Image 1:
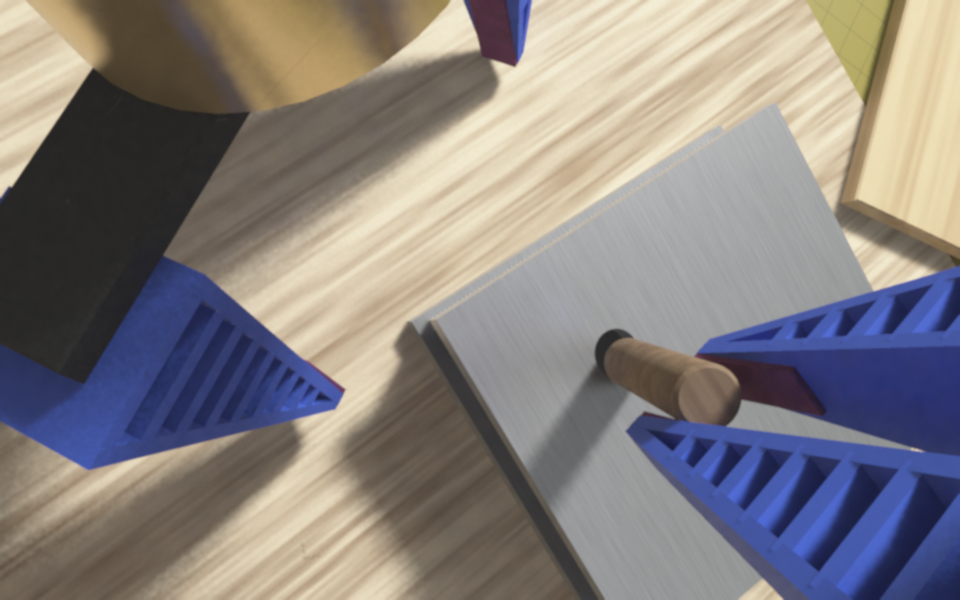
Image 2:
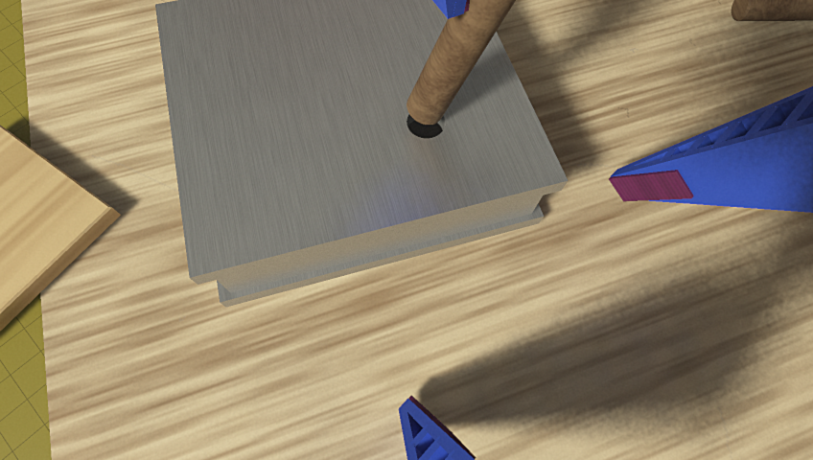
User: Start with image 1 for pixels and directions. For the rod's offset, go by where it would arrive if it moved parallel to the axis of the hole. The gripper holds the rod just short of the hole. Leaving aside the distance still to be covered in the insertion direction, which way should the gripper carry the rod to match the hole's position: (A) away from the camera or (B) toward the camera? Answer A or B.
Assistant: B

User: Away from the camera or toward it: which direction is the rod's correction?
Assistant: Toward the camera.

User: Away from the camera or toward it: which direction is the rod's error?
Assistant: Away from the camera.

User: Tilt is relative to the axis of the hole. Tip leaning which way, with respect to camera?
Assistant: Away from the camera.

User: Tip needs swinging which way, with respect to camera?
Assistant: Toward the camera.

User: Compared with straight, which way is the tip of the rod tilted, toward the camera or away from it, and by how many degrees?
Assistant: Away from the camera, 15°

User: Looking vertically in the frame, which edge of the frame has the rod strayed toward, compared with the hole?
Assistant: The bottom edge

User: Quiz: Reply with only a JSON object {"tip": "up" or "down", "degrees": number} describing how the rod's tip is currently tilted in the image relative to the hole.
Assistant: {"tip": "up", "degrees": 5}

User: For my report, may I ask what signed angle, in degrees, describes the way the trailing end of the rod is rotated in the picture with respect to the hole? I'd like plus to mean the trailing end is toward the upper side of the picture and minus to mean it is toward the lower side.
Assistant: -5°
